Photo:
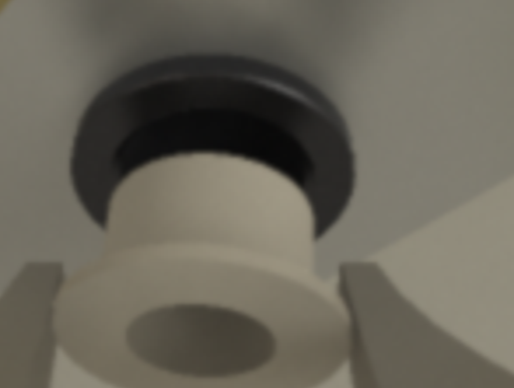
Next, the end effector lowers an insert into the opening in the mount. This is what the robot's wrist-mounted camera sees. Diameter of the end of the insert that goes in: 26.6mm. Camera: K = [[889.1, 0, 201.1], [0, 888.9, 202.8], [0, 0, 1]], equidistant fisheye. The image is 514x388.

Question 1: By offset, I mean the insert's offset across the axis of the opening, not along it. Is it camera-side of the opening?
Yes.
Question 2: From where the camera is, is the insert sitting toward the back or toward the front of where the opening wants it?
front
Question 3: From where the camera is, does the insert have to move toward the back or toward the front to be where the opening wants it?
back
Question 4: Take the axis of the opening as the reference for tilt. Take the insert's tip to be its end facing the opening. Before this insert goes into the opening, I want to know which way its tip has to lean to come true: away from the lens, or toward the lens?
Away from the lens
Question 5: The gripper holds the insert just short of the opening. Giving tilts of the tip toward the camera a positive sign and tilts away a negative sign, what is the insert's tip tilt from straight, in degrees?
+4°
